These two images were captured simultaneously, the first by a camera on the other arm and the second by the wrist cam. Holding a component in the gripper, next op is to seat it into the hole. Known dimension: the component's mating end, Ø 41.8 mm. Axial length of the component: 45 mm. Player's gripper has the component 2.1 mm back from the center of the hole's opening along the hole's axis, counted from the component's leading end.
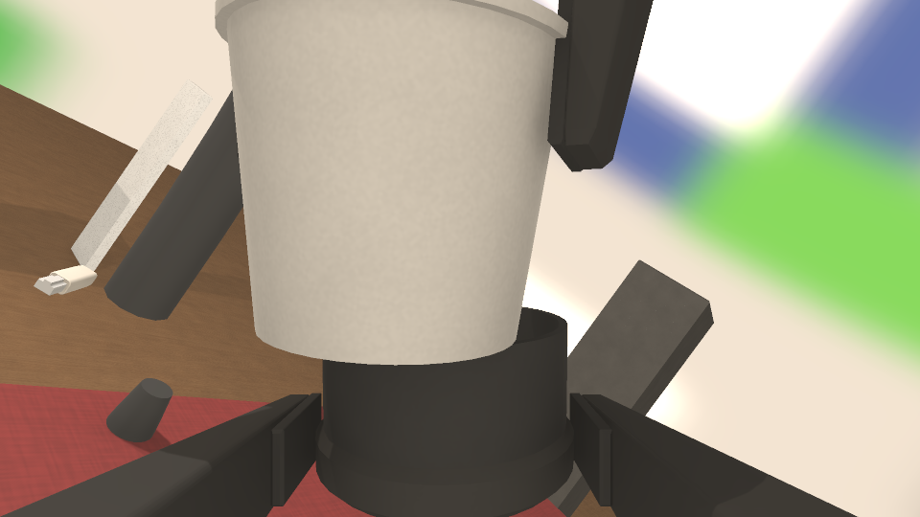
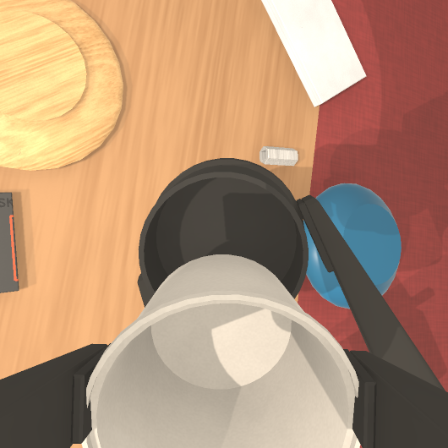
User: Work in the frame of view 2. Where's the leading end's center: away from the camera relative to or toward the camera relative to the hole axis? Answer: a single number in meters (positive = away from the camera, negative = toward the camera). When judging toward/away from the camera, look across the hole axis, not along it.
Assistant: 0.0194
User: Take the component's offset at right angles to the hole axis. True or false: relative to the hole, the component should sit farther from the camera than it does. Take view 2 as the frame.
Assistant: False
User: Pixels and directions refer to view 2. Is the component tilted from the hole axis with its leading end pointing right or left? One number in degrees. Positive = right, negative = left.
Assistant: -4
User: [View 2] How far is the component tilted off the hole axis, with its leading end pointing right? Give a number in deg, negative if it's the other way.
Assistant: -4
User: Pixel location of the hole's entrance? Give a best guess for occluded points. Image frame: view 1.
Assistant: (445, 319)
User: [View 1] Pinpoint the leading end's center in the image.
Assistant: (389, 326)
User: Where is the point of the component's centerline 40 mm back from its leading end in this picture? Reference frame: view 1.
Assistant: (401, 79)
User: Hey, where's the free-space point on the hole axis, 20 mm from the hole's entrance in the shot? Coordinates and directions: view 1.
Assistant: (445, 219)
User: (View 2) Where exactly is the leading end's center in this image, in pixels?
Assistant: (221, 324)
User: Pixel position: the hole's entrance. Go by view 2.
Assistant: (223, 256)
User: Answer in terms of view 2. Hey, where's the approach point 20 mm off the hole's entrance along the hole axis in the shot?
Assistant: (219, 280)
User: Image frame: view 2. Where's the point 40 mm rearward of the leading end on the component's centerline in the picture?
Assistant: (224, 410)
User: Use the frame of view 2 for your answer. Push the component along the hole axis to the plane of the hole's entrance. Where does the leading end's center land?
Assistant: (222, 321)
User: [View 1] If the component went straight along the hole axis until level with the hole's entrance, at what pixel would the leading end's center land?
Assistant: (390, 339)
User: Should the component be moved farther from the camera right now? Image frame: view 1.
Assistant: Yes
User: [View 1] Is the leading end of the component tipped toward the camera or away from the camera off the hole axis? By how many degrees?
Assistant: Away, 2 degrees
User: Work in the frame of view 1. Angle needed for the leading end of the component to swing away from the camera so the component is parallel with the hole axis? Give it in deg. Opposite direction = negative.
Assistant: -2
